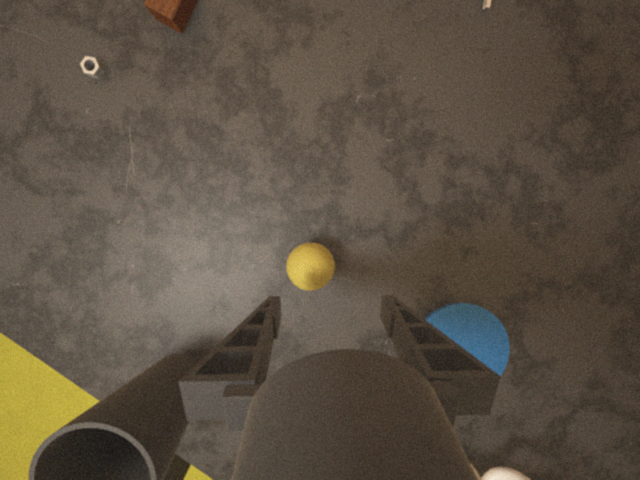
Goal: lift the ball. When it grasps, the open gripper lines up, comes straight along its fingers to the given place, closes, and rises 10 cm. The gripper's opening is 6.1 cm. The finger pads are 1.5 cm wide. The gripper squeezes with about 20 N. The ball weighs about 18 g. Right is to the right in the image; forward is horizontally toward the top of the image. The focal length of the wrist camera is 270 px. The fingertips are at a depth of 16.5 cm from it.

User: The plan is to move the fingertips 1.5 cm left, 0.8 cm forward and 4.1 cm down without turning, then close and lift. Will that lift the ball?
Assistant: No.

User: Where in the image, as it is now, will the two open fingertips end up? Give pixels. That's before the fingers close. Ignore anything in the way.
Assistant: (268, 278) and (348, 278)

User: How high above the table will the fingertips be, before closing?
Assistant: 3.4 cm
